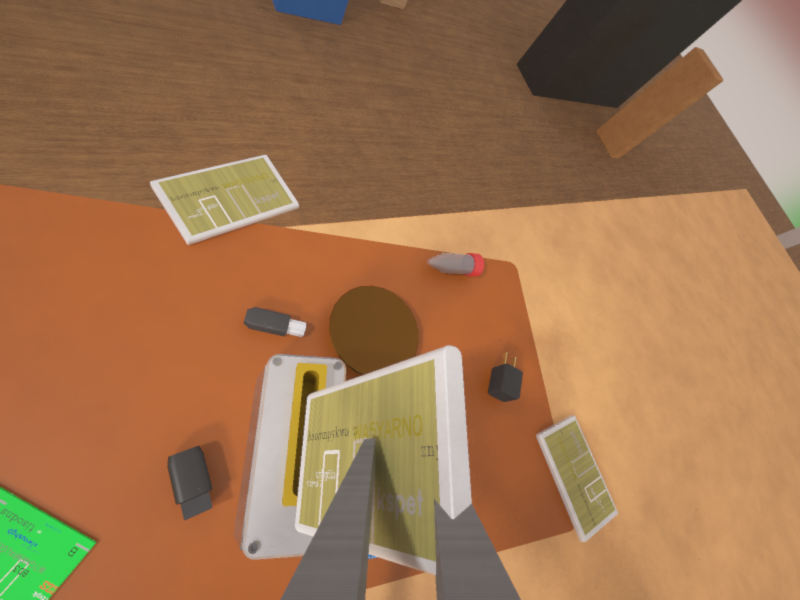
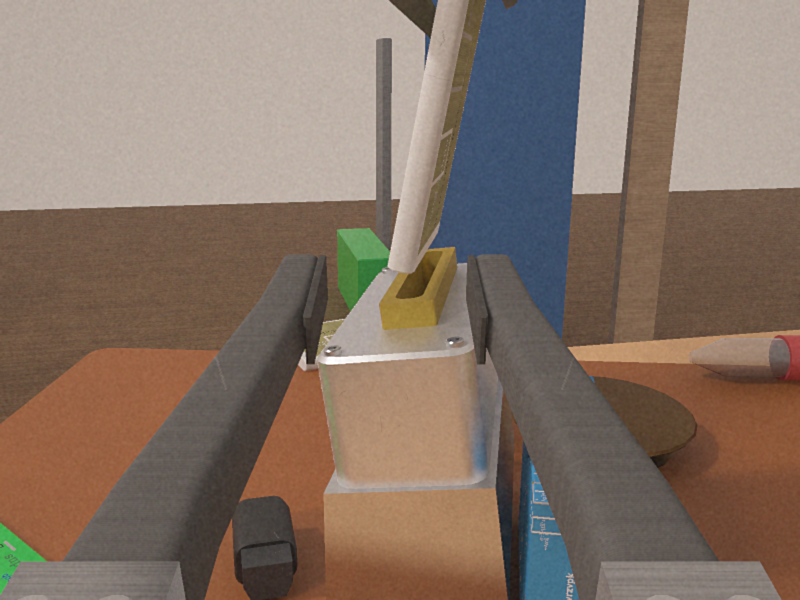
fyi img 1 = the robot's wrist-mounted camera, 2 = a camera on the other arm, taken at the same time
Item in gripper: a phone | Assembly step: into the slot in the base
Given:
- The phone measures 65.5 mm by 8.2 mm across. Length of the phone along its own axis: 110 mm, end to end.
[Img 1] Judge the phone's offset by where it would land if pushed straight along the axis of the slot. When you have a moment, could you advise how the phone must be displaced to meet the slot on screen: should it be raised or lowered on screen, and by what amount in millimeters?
Raised, 15 mm
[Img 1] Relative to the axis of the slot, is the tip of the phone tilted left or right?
left
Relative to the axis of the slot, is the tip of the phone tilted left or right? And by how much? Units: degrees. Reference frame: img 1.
18° left
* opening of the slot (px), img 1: (306, 429)
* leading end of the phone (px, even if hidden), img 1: (308, 457)
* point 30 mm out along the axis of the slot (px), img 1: (312, 424)
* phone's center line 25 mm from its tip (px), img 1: (330, 456)
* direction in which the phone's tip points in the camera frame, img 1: [-0.59, 0.33, 0.74]
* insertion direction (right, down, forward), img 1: [-0.30, 0.38, 0.87]
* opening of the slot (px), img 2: (421, 272)
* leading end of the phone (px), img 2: (415, 248)
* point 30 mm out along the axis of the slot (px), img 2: (411, 190)
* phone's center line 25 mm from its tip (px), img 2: (429, 176)
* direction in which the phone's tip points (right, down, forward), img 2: [-0.19, 0.94, 0.30]
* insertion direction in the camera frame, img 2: [0.13, 0.96, 0.25]
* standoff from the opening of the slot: 12 mm
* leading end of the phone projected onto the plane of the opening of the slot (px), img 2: (419, 282)
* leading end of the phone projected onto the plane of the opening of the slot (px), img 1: (306, 458)
